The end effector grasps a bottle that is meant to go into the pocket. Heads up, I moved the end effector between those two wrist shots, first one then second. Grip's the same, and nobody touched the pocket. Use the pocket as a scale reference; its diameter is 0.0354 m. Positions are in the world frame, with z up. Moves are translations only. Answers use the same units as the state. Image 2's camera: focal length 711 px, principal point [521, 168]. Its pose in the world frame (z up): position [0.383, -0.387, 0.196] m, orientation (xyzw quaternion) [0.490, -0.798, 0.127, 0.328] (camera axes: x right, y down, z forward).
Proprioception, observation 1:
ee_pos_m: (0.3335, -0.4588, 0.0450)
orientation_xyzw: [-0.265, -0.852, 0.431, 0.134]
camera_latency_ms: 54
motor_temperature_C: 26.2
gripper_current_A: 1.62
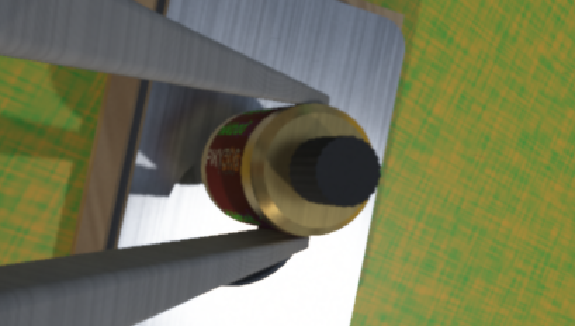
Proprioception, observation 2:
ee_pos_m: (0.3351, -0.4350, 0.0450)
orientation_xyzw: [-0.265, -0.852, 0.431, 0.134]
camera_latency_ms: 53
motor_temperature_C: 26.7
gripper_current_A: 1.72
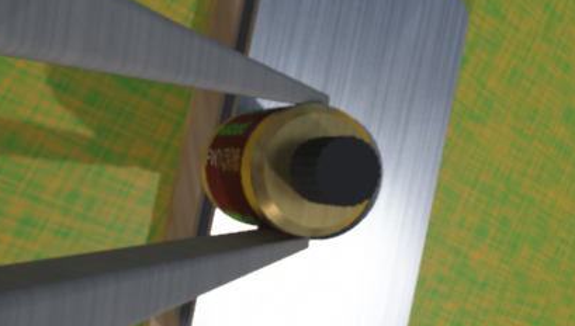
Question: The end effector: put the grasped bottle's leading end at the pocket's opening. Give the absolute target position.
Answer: (0.3219, -0.4518, 0.0359)

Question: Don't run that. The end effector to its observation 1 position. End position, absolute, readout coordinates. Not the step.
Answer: (0.3335, -0.4588, 0.0450)
